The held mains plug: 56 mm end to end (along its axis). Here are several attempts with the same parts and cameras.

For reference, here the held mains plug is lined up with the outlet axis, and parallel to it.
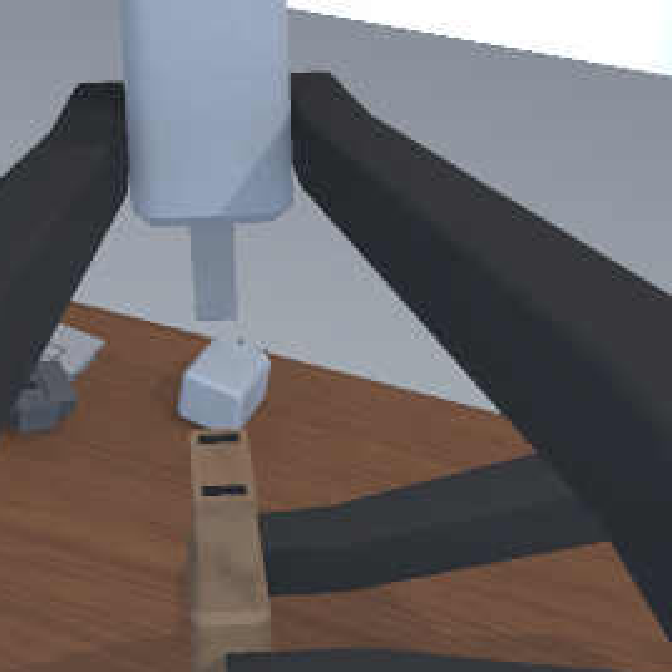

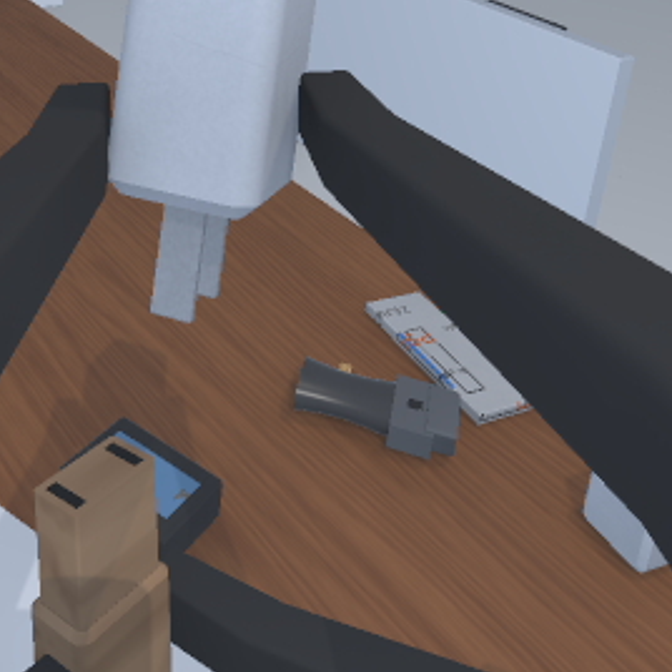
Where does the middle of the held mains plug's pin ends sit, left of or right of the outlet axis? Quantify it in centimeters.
Right, 1.5 cm
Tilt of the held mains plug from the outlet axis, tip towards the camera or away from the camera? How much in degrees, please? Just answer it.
Towards, 7°
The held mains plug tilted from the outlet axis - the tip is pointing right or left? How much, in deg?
Left, 10°
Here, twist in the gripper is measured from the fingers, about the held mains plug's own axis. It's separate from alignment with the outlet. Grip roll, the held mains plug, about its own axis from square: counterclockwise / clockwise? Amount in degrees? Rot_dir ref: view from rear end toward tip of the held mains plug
Clockwise, 20°
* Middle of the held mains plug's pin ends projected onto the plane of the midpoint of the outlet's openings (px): (190, 470)

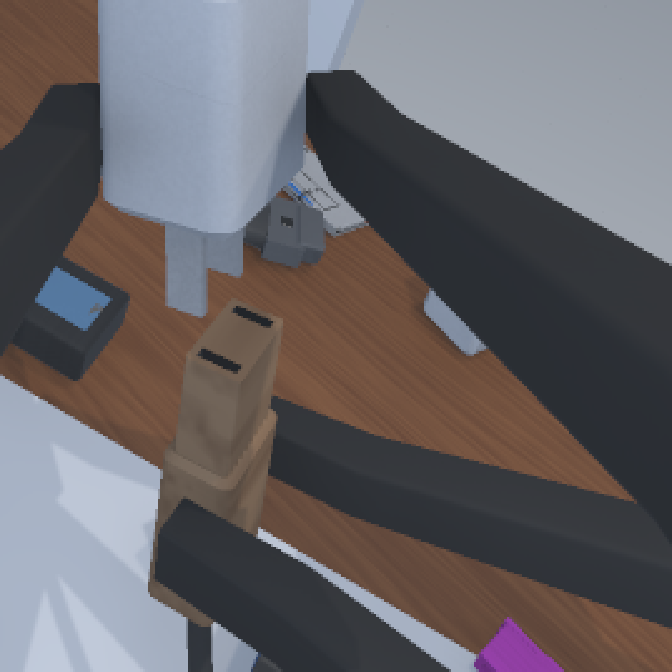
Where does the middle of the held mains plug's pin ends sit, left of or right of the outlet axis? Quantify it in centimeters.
Left, 0.6 cm
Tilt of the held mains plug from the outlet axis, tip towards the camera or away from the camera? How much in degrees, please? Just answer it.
Towards, 3°
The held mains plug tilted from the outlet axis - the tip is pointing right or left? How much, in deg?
Right, 6°
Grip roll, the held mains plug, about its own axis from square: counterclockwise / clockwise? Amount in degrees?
Clockwise, 32°
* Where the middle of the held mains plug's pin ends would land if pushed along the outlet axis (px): (200, 330)

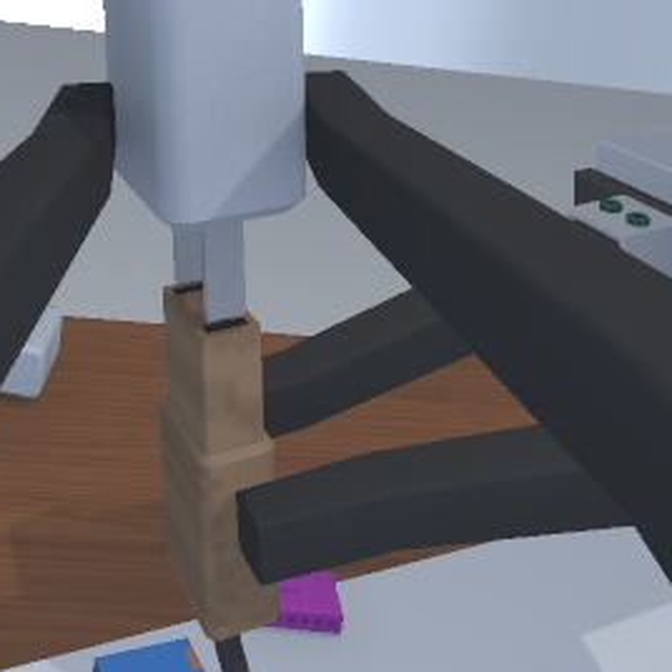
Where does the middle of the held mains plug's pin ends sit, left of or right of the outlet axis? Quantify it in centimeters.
0.0 cm
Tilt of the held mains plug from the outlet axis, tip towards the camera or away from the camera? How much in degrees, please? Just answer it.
0°
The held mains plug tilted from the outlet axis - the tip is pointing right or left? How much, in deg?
0°
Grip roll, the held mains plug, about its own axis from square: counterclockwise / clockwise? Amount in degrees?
Counterclockwise, 19°
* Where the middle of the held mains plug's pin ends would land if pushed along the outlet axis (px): (209, 305)

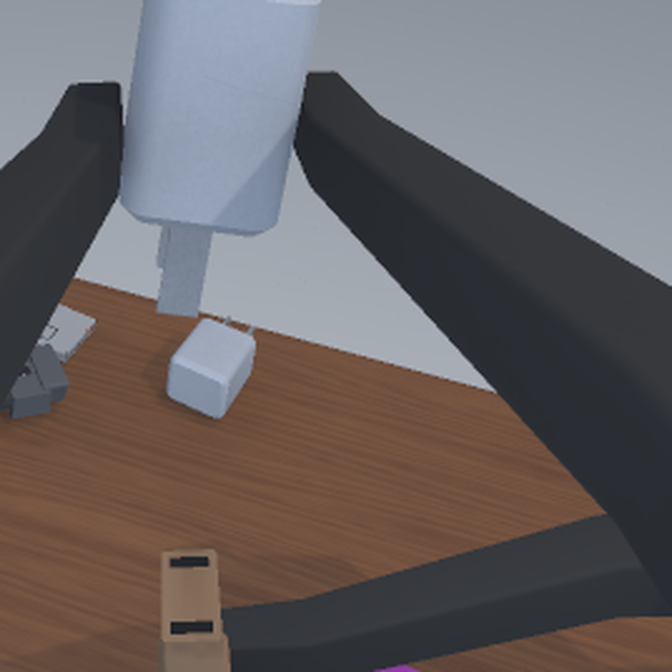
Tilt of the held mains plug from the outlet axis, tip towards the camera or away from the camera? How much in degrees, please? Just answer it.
0°
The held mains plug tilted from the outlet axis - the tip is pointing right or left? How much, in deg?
Left, 11°
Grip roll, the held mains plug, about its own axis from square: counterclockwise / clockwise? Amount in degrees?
0°
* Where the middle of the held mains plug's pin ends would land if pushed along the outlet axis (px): (190, 572)
